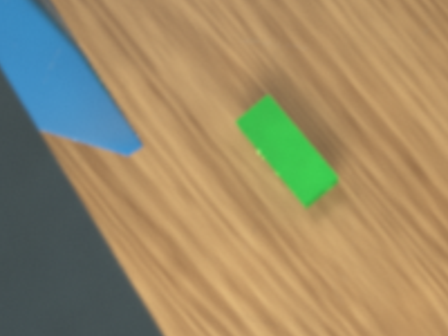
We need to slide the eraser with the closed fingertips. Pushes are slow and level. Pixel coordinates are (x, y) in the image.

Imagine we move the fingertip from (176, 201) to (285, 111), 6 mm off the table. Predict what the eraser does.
It slides, and turns clockwise by about 45° (seen from above).
